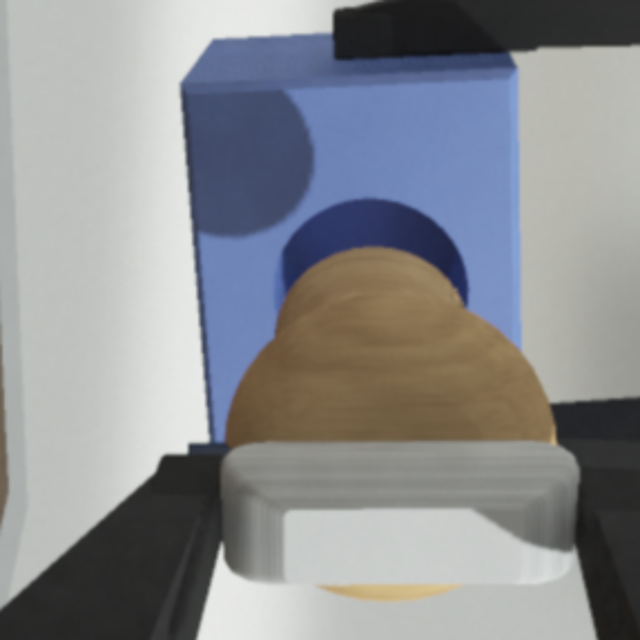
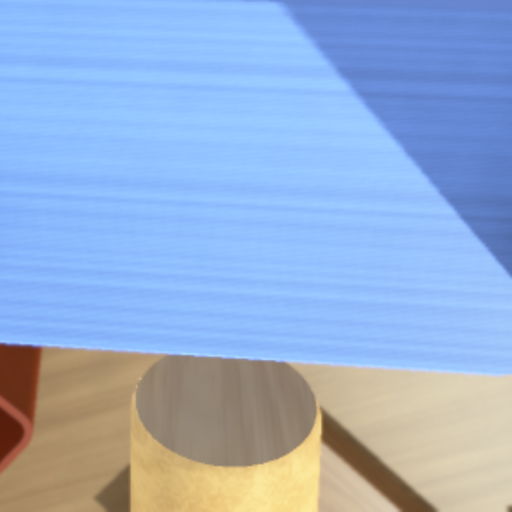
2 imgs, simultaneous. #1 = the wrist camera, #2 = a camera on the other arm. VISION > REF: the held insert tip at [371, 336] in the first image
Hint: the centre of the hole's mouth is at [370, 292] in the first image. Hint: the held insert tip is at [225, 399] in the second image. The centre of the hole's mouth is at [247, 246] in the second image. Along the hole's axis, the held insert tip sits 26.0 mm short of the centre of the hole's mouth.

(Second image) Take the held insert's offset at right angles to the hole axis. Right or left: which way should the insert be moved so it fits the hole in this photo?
right
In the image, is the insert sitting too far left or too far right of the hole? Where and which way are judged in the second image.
Left
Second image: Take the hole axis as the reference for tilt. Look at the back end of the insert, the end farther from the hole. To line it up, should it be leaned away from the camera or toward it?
Away
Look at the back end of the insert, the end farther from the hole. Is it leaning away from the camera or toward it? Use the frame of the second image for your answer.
Toward it
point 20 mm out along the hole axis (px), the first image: [369, 338]
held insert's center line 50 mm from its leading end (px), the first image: [397, 509]
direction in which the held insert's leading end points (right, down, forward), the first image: [0.01, -0.27, 0.96]
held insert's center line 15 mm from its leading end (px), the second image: [223, 487]
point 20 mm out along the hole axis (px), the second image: [244, 365]
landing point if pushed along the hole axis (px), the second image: [229, 246]
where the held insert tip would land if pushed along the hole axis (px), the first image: [371, 277]
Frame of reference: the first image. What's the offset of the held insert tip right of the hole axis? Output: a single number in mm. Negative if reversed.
0.2
